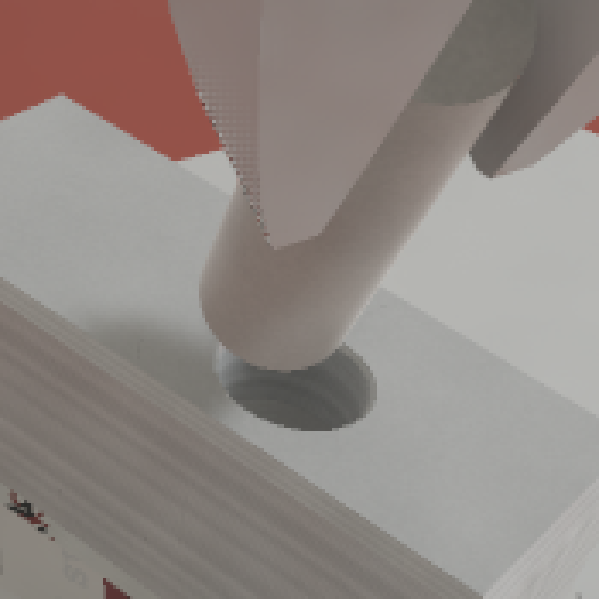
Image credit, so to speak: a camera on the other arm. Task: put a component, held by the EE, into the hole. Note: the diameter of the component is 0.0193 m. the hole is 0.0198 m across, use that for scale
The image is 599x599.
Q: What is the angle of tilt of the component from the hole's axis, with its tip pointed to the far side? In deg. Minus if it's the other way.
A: +26.2
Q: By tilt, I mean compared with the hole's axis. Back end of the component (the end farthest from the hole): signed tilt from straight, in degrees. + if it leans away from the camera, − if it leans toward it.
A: -26.2°
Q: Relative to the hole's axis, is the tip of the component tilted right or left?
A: Left
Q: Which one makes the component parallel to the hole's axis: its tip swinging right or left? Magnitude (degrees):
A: 6.7° right
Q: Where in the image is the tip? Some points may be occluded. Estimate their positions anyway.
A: x=276, y=297
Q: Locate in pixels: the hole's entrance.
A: x=295, y=374
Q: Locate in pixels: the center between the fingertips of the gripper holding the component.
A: x=365, y=139
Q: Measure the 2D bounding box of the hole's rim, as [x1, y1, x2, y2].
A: [219, 325, 371, 427]
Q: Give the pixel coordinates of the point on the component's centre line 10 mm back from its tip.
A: x=297, y=257
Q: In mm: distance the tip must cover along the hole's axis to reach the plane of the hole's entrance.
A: 10 mm
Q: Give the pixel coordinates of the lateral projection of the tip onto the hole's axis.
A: x=315, y=310
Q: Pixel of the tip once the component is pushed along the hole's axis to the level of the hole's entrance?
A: x=258, y=362
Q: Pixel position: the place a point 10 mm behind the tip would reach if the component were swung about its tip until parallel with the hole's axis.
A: x=295, y=227
